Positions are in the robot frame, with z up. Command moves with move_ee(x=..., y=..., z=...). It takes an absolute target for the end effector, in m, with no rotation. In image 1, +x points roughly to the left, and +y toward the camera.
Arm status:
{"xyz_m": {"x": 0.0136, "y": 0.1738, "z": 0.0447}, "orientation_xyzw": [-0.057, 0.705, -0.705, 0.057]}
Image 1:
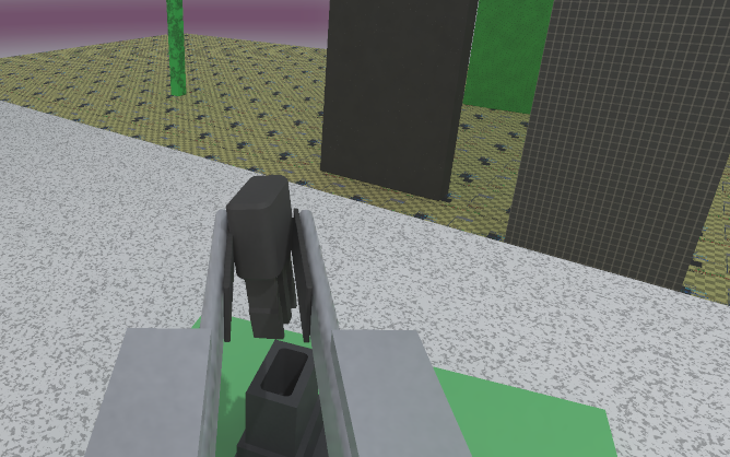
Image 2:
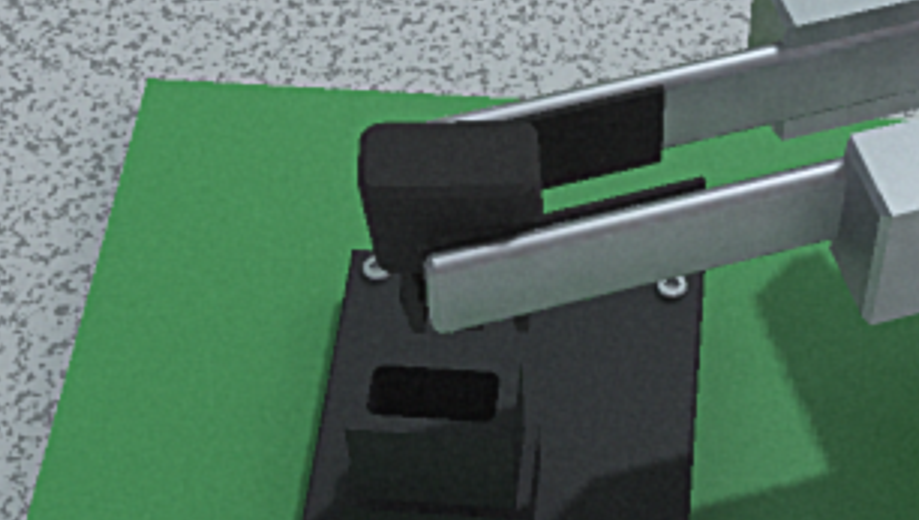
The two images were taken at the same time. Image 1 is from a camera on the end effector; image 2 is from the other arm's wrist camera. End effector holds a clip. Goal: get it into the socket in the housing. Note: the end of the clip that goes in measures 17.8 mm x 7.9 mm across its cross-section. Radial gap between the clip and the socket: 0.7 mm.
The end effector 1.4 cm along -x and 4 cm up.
move_ee(x=-0.0004, y=0.1738, z=0.0847)
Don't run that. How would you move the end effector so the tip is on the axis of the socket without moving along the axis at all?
move_ee(x=0.0113, y=0.1673, z=0.0447)
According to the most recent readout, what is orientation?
[-0.057, 0.705, -0.705, 0.057]
